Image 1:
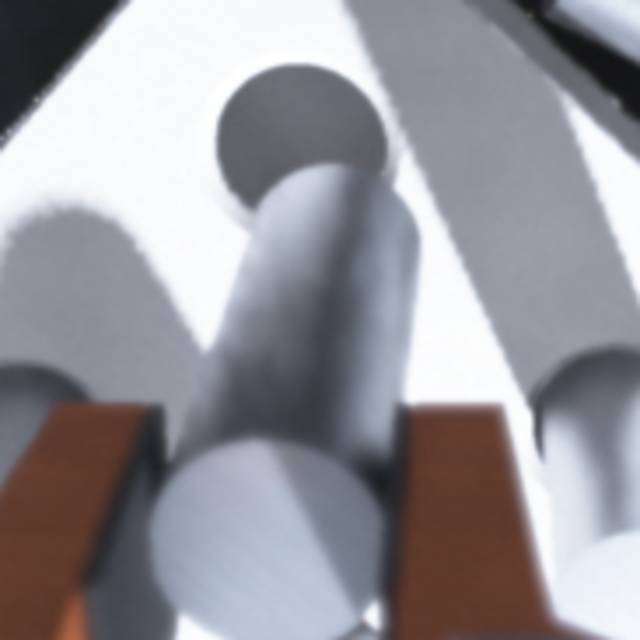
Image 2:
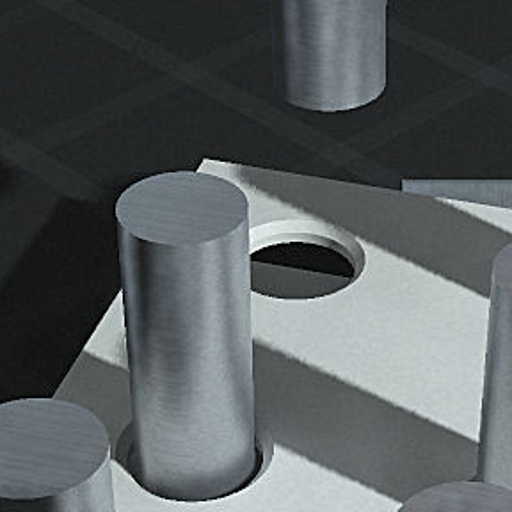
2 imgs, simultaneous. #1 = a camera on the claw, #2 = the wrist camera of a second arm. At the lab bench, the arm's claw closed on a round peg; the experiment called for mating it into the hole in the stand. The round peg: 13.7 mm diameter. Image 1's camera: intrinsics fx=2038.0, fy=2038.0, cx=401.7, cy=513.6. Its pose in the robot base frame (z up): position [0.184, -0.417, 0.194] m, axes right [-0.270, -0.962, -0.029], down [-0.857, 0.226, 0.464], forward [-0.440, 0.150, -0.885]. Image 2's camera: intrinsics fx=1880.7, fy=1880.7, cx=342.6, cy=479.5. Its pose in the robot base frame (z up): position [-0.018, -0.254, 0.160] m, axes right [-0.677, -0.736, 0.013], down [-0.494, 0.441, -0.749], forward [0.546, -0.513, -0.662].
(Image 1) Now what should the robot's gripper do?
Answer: Shift the round peg 0.5 cm left and 0.1 cm away from the camera. Then push it straight in.
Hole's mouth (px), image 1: (299, 152)
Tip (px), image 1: (336, 249)
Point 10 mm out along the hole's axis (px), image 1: (290, 188)
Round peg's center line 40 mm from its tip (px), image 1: (284, 480)
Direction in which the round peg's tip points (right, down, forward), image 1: [0.05, -0.46, 0.88]
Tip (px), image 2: (329, 81)
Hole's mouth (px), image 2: (295, 258)
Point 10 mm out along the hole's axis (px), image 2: (295, 193)
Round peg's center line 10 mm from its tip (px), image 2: (328, 7)
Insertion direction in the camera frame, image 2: [-0.01, 0.75, 0.66]
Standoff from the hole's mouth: 2.5 cm
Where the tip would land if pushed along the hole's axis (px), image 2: (328, 249)
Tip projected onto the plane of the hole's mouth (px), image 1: (352, 152)
